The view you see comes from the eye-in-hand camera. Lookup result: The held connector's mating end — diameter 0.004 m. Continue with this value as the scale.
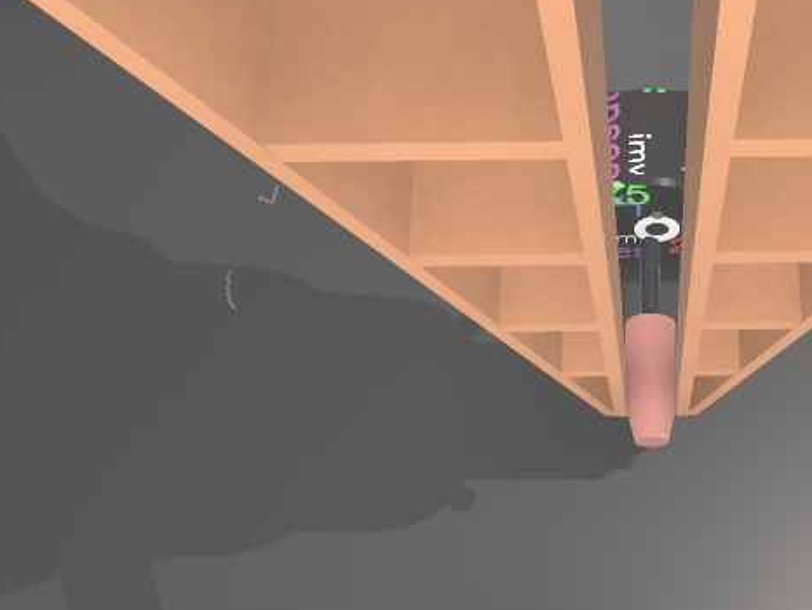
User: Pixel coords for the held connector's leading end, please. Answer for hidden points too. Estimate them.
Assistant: (649, 240)
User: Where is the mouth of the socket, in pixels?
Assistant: (657, 229)
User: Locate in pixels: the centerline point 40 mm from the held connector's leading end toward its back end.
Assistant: (651, 433)
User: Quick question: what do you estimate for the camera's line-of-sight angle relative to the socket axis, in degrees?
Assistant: 59°
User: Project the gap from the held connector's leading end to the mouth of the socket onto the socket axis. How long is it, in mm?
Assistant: 1.0 mm
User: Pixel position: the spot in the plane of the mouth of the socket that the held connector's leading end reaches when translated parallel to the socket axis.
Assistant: (649, 235)
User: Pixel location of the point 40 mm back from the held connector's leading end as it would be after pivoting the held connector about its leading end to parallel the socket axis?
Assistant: (651, 433)
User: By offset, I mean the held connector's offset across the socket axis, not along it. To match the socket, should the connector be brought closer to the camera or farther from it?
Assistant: Closer
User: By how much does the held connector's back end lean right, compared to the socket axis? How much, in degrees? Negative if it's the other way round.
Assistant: 0
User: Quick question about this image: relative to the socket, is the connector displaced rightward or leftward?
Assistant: It's displaced leftward.
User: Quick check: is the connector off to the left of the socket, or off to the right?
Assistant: It's off to the left.
